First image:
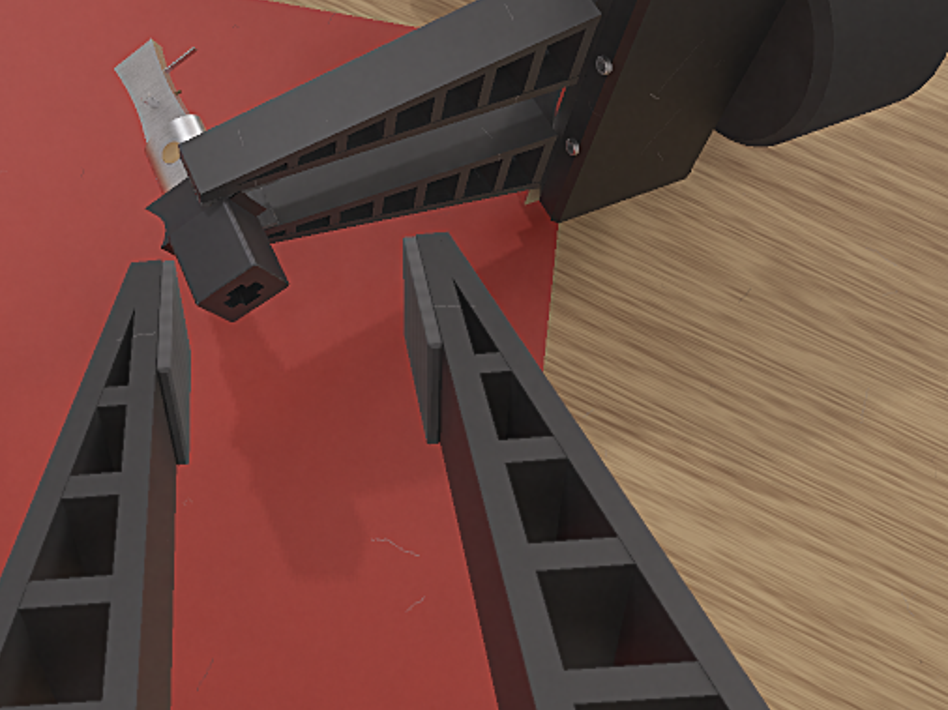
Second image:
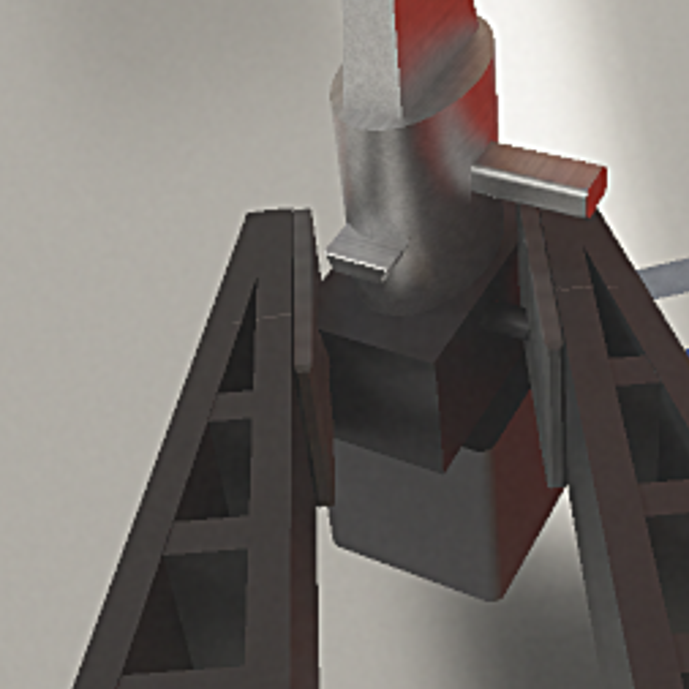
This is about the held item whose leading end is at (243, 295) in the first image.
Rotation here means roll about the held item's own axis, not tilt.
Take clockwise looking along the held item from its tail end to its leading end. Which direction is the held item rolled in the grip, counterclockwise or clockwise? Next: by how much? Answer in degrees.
Clockwise, 30 deg

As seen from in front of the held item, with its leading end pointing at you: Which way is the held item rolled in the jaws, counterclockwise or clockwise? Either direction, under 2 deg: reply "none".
Counterclockwise

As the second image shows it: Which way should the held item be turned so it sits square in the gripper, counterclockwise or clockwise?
Counterclockwise

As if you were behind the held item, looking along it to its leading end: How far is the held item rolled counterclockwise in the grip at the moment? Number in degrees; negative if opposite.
-30
